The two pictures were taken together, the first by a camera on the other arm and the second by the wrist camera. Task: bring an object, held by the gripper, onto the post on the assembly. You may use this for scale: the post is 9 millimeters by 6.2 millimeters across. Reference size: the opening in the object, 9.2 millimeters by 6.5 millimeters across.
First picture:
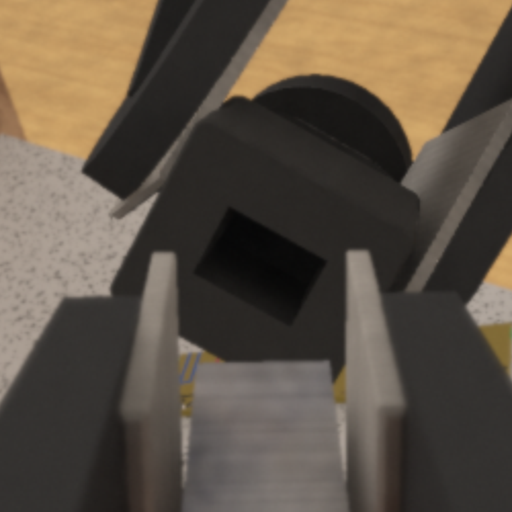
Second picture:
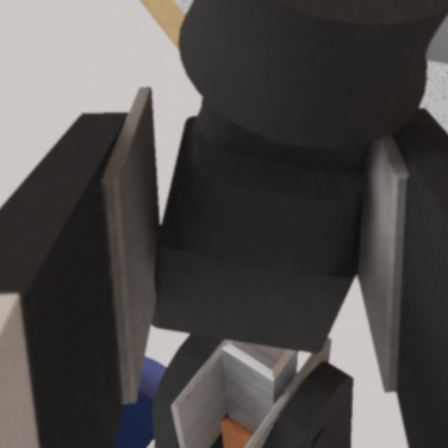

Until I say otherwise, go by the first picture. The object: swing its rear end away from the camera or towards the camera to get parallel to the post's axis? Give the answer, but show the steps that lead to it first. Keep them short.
Leading end at (260, 267)
50 mm back along its center line: (318, 169)
If it were straight, that would be at (258, 133)
The difference has a component of 34.6 px away from the camera
At about 8.59 px/mm, that's 34.6 / 8.59 = 4.0 mm
Its rear end leans asin(4.0 / 50) = 5° that way, so its leading end points towards the camera
=> towards

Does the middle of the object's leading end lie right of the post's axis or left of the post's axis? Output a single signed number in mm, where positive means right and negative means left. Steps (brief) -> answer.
Leading end at (260, 267), post at (263, 399)
Gap along the axis ≈ 22.0 mm
Pushed straight on, it lands at (261, 364)
Its miss has a component of 2.1 px left
Scale that way ≈ 14.61 px/mm
Offset = 2.1 / 14.61 = 0.1 mm
=> -0.1

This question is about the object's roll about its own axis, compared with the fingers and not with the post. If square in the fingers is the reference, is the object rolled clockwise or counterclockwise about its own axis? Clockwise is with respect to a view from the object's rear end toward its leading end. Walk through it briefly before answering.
Across its leading end, its midline runs from (150, 206) to (367, 326)
Square in the fingers, that would run from (159, 193) to (358, 339)
So it's rolled about 8° clockwise
=> clockwise

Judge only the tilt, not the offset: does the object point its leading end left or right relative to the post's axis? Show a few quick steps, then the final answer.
Leading end at (260, 267)
50 mm back along its center line: (318, 169)
If it were straight, that would be at (258, 133)
The difference has a component of 59.4 px right
At about 8.78 px/mm, that's 59.4 / 8.78 = 6.8 mm
Its rear end leans asin(6.8 / 50) = 8° that way, so its leading end points left
=> left

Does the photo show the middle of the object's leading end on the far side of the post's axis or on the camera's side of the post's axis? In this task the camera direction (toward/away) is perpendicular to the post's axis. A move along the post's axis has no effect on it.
camera's side

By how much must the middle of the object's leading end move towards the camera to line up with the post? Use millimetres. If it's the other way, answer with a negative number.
-2.5

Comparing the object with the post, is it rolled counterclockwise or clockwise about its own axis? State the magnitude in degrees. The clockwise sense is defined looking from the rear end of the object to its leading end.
29° counterclockwise
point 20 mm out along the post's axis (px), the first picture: (262, 304)
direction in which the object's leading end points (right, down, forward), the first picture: [-0.05, 0.26, -0.96]
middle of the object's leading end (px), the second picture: (245, 276)
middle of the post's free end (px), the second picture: (260, 345)
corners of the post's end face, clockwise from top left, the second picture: (248, 320), (290, 346), (272, 370), (230, 344)
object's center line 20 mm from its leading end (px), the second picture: (272, 178)
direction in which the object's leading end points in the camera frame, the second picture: [-0.21, 0.62, 0.75]
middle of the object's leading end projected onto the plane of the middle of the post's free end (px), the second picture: (248, 358)

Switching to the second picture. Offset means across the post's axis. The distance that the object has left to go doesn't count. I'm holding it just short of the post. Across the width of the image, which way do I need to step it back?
To the right.

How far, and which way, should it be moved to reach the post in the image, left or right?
1.6 mm right
